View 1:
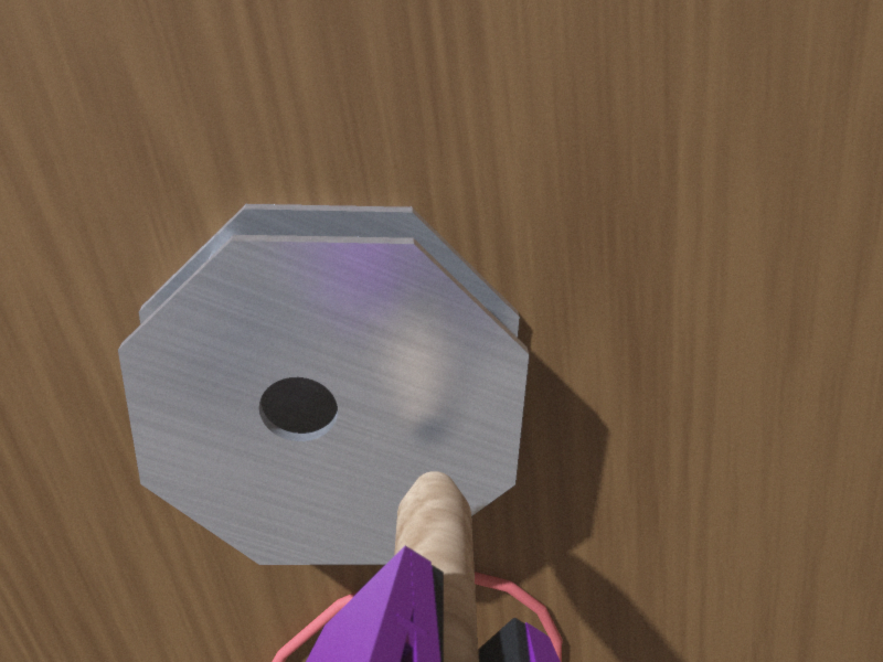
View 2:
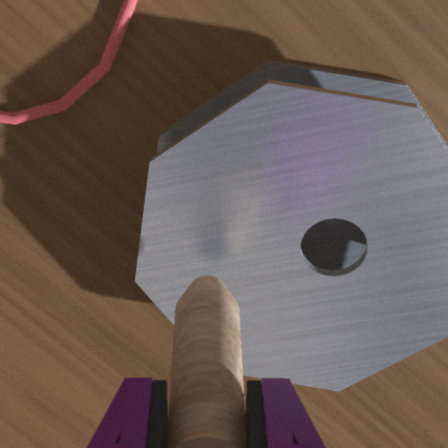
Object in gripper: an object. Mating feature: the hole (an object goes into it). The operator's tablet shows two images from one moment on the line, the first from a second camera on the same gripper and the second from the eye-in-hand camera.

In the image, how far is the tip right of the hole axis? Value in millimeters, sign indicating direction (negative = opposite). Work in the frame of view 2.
-24.0

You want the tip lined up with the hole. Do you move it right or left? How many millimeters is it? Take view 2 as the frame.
Right, 24.0 mm

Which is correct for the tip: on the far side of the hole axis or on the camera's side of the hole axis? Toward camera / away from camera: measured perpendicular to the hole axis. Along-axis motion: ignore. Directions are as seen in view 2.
Far side

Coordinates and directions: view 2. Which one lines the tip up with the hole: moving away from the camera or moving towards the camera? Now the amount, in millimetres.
Towards, 4.8 mm

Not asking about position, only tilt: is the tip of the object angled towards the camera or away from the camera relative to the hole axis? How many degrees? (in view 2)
Towards, 2°

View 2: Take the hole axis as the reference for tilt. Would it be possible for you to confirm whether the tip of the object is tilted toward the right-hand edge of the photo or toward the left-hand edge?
It is tilted toward the left-hand edge.

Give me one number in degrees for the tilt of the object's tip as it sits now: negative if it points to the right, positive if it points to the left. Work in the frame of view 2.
+4°

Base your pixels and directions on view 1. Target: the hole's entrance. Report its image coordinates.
(298, 409)

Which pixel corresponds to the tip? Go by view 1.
(434, 488)

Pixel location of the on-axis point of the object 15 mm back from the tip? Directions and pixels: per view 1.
(433, 548)

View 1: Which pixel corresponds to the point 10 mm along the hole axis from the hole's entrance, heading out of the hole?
(292, 447)

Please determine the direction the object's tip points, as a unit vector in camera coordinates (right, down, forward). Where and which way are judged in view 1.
[0.00, -0.43, 0.90]

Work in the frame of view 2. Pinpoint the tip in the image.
(207, 289)

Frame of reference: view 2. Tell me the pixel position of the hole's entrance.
(333, 247)

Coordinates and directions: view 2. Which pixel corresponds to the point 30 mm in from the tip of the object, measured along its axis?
(206, 405)

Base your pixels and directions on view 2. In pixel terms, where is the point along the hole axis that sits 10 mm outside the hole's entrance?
(338, 276)

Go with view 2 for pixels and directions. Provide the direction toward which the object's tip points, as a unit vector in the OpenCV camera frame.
[0.00, -0.43, 0.90]

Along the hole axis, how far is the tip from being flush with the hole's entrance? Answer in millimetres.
8.0 mm

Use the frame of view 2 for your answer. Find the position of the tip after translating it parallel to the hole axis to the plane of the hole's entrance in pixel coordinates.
(210, 267)

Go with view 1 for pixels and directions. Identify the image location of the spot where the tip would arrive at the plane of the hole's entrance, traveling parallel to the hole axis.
(432, 457)

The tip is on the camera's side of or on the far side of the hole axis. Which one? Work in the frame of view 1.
Far side
